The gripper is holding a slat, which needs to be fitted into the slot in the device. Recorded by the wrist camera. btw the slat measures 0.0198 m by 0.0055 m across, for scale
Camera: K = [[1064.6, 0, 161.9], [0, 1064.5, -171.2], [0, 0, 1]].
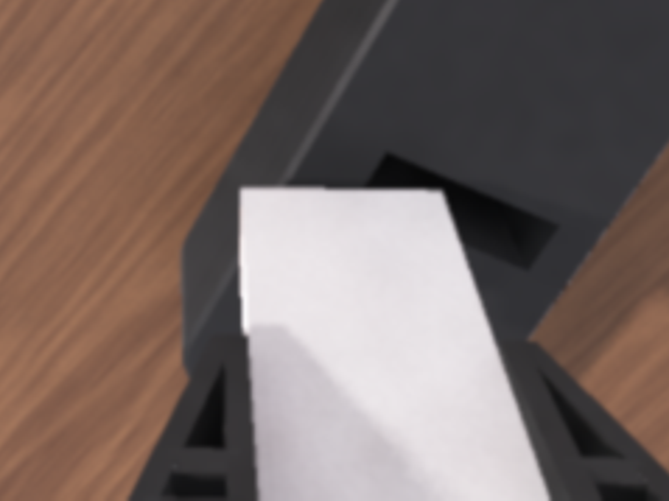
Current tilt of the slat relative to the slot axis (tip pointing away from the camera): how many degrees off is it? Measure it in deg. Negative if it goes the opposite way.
2

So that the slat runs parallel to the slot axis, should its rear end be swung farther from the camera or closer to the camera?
farther

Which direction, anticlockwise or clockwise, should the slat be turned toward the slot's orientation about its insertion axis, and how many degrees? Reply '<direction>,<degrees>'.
clockwise,26

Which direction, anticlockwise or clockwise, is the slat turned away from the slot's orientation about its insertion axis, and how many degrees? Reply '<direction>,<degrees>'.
anticlockwise,26

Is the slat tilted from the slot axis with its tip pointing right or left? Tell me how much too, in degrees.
right, 1°

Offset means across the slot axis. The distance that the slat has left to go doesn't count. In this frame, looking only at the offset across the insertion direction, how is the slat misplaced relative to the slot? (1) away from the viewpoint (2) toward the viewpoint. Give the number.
2

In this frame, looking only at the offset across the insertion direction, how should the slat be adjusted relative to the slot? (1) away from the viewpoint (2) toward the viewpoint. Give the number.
1

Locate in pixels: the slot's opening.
(458, 212)

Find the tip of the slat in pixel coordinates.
(339, 212)

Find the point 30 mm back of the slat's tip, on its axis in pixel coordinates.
(387, 465)

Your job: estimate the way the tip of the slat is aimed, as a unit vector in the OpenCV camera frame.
[0.04, -0.27, 0.96]

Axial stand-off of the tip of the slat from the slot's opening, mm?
4.1 mm

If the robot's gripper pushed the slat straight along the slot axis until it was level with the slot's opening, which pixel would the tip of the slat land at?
(333, 187)

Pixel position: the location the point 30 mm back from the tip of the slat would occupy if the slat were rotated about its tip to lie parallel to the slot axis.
(401, 474)
